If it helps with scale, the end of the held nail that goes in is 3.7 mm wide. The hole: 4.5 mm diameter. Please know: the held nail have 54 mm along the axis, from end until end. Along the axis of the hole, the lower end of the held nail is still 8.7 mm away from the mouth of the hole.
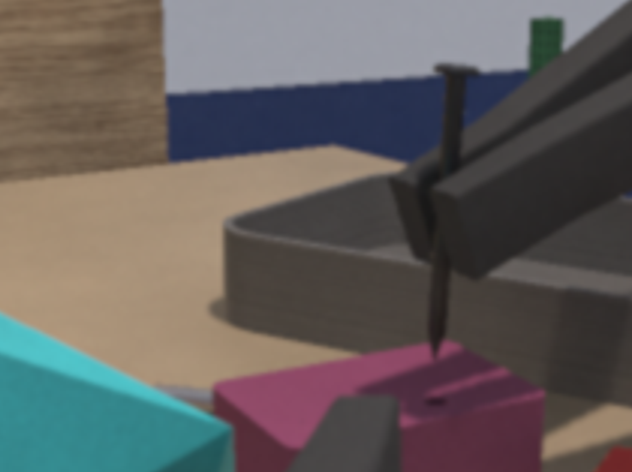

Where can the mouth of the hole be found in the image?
[435, 401]
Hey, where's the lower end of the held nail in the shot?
[434, 358]
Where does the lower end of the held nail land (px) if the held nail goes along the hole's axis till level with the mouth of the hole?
[433, 402]
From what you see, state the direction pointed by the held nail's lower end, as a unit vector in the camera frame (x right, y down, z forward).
[-0.10, 0.96, 0.27]
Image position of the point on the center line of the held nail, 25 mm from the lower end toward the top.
[444, 229]
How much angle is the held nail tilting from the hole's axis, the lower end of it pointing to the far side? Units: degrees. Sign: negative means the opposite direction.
1
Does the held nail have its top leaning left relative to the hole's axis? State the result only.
no
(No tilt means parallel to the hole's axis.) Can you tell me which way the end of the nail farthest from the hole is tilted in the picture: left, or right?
Right
